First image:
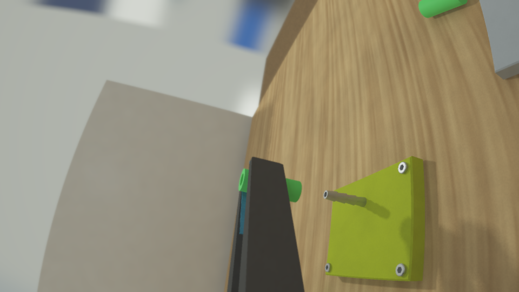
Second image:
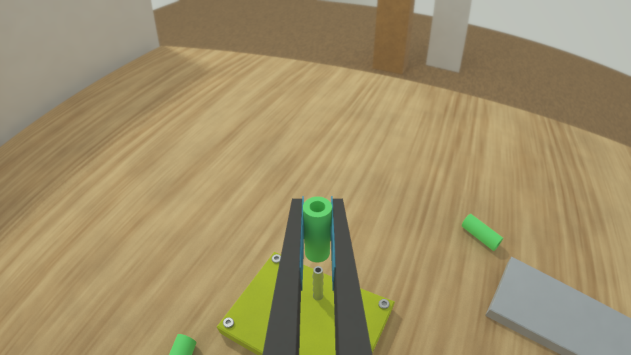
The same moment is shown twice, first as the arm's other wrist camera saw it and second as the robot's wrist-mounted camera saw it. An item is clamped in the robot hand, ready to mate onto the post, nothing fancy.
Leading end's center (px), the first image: (297, 191)
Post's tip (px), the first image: (325, 194)
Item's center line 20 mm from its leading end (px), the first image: (263, 184)
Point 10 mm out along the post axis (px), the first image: (310, 191)
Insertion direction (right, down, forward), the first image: [0.95, 0.24, 0.21]
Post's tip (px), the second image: (318, 269)
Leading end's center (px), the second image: (317, 252)
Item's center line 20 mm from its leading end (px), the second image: (317, 225)
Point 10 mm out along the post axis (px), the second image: (318, 259)
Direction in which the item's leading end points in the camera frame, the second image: [0.00, 0.76, 0.65]
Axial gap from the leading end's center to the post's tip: 18.1 mm
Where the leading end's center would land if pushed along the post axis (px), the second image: (317, 273)
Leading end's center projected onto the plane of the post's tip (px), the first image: (325, 197)
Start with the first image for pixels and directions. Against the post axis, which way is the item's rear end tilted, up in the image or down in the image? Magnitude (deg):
0°
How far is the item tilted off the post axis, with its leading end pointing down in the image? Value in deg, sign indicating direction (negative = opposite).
0
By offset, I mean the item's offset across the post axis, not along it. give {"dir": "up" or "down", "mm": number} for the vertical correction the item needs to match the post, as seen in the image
{"dir": "up", "mm": 1.8}
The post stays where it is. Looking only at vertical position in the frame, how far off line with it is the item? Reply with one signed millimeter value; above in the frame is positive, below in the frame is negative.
-1.8 mm
